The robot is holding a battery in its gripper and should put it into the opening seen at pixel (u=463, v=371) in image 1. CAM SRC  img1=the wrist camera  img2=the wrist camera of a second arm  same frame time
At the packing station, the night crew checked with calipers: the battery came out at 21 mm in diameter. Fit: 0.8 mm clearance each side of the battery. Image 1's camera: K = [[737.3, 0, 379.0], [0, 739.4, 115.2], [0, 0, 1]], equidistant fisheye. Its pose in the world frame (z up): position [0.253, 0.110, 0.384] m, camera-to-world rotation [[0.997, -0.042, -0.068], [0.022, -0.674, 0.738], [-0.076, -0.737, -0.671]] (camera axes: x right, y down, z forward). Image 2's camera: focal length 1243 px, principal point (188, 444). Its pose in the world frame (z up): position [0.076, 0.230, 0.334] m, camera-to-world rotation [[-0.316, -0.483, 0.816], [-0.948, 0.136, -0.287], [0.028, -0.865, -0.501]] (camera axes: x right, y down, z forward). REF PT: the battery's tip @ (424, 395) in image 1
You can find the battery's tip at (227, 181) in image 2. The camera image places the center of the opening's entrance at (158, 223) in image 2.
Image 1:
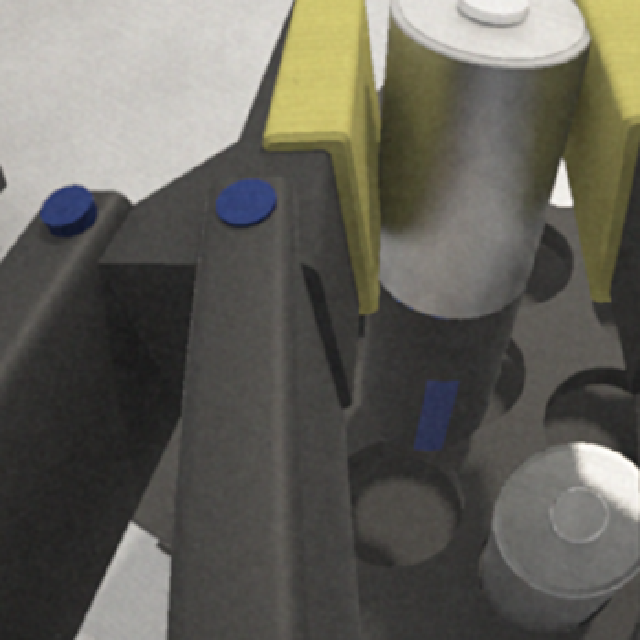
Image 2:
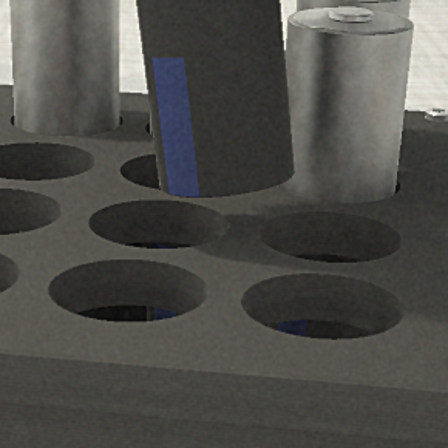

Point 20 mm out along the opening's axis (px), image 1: (465, 312)
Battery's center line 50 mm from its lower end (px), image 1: (468, 162)
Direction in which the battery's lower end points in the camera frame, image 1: [-0.06, 0.81, 0.59]
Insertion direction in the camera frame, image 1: [0.08, 0.74, 0.67]
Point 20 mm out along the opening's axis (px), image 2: (161, 98)
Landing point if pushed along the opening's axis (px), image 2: (225, 233)
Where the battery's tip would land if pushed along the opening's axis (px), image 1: (425, 416)
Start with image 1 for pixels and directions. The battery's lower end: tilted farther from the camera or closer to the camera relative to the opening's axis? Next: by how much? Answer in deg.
Closer, 6 degrees
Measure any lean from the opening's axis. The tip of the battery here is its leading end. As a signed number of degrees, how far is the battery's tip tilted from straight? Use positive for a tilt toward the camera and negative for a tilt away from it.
+6°
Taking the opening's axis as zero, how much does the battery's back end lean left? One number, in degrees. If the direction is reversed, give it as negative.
-7
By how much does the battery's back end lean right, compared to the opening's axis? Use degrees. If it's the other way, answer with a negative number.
7
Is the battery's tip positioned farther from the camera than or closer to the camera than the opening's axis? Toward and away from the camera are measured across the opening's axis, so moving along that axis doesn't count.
Closer
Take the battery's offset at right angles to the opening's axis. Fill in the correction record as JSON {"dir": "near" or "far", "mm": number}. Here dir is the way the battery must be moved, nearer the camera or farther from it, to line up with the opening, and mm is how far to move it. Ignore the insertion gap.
{"dir": "far", "mm": 8.9}
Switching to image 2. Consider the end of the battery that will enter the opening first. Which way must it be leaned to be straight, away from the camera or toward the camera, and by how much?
Away from the camera, 5°
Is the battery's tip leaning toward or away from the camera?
It's leaning toward the camera.
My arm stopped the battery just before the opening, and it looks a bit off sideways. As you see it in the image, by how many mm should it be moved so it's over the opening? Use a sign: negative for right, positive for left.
+10.6 mm
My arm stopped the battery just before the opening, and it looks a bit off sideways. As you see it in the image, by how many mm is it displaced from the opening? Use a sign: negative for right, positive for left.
-10.6 mm
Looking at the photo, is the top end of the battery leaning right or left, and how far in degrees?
Left, 8°
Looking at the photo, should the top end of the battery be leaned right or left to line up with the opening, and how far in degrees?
Right, 8°
